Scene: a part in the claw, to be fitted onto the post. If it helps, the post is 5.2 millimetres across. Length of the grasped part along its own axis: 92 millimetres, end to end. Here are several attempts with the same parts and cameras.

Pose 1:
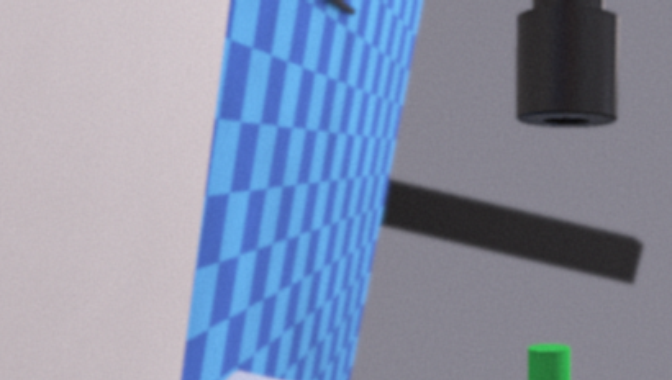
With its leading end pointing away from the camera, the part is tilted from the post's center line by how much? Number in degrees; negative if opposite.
-6
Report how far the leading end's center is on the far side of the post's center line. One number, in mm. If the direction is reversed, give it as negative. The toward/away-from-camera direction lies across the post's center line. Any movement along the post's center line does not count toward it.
2
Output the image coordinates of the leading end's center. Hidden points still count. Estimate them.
(566, 121)
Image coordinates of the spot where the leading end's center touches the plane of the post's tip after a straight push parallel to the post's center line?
(565, 344)

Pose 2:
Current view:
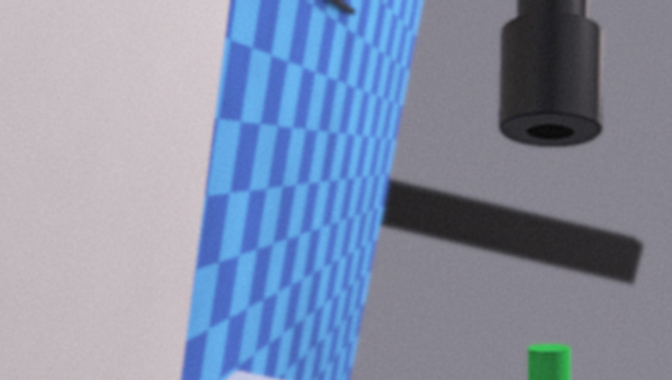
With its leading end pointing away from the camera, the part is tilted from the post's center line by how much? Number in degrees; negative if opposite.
-17
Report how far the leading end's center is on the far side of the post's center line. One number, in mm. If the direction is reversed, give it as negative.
0
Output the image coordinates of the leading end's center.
(550, 132)
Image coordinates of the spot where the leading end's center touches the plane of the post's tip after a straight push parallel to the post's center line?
(550, 347)

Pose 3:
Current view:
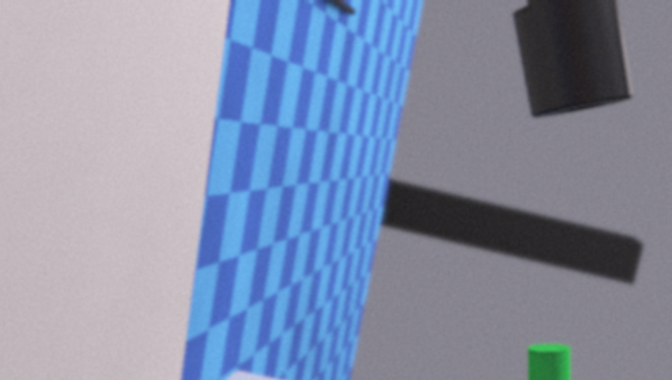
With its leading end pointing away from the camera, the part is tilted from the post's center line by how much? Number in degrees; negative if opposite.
0
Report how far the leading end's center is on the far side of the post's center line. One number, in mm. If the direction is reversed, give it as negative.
1
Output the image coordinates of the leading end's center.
(582, 108)
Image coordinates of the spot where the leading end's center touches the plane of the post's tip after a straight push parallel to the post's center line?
(580, 345)

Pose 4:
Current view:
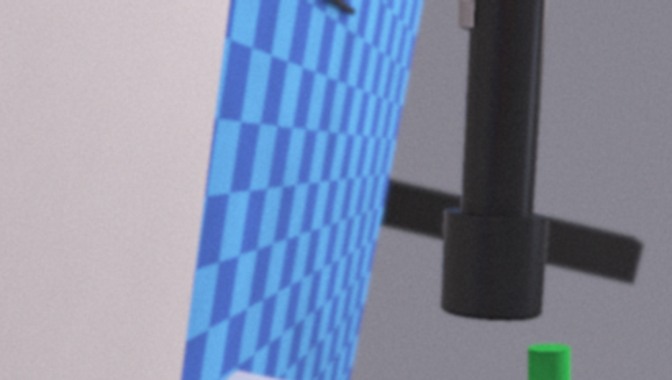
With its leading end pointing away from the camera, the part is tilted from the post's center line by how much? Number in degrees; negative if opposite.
1
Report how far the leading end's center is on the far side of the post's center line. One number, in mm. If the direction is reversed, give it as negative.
-2
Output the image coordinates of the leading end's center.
(491, 312)
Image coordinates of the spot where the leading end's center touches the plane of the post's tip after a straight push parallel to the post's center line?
(491, 351)

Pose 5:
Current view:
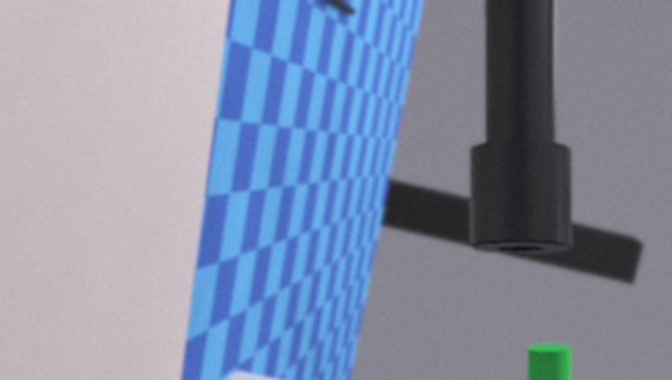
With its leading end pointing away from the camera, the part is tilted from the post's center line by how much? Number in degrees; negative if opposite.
-11
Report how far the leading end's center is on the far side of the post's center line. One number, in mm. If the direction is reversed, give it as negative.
0
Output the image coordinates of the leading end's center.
(521, 248)
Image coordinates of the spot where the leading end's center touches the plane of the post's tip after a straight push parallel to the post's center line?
(521, 347)

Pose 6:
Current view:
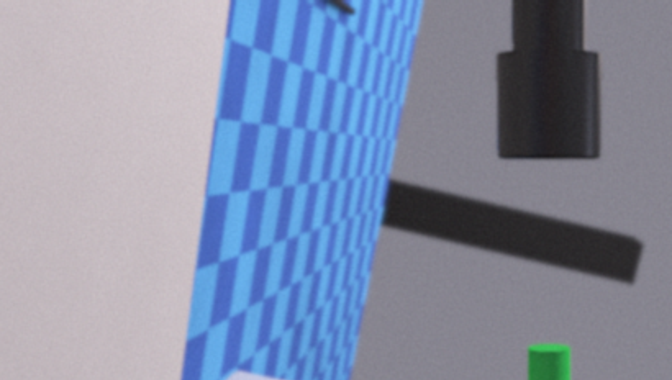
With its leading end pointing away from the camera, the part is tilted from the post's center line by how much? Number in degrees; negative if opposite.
0
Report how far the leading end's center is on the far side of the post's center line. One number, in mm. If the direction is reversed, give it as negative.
0
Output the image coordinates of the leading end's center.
(549, 159)
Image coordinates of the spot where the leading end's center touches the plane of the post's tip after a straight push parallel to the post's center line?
(549, 347)

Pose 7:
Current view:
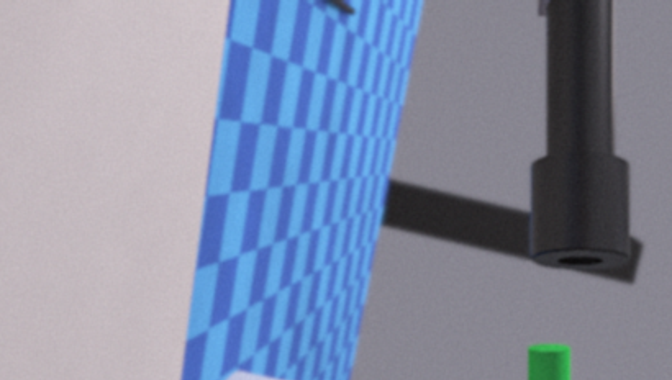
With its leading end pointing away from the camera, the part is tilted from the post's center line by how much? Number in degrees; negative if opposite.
-17
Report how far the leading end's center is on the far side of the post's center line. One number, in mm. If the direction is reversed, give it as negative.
1
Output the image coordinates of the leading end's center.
(580, 261)
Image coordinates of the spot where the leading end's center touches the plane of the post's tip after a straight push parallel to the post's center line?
(579, 345)

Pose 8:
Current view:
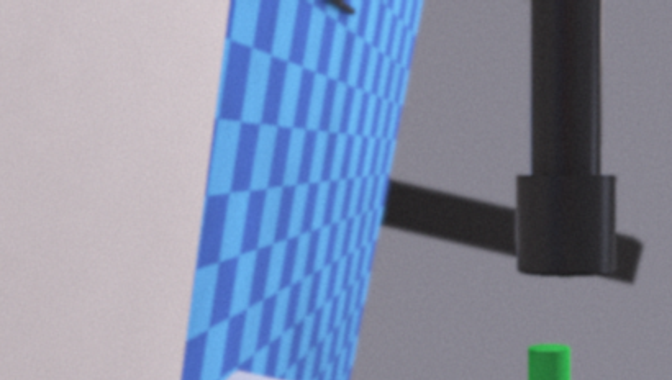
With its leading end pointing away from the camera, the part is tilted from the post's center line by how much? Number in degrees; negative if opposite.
0
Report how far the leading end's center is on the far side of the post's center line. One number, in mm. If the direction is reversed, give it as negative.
2
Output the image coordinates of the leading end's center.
(565, 272)
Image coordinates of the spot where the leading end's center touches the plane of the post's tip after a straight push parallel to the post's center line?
(565, 344)
